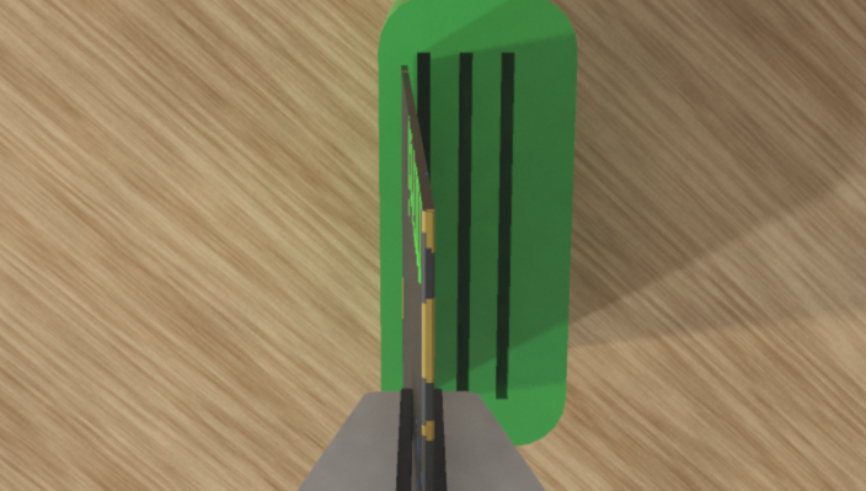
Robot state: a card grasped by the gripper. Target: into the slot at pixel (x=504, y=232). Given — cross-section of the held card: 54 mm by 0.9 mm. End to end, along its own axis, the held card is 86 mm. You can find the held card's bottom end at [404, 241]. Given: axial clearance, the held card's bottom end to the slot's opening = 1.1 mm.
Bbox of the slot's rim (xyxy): [495, 54, 514, 396]
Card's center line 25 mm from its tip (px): [408, 294]
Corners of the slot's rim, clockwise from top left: [501, 54], [514, 54], [507, 396], [495, 396]
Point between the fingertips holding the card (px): [421, 407]
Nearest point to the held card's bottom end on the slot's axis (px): [505, 234]
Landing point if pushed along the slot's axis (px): [405, 239]
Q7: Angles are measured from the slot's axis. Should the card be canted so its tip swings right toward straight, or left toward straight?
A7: Right
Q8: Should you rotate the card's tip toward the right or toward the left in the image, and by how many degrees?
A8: Toward the right, 2°
